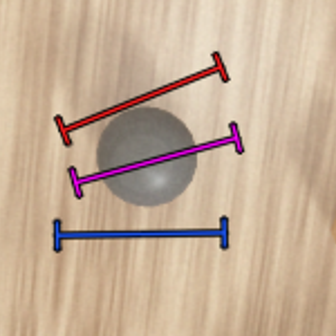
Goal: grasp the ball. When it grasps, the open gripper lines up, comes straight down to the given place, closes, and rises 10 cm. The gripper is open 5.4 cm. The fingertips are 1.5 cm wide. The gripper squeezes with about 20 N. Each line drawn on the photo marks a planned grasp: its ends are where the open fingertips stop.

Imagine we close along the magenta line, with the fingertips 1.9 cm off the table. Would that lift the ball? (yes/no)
yes
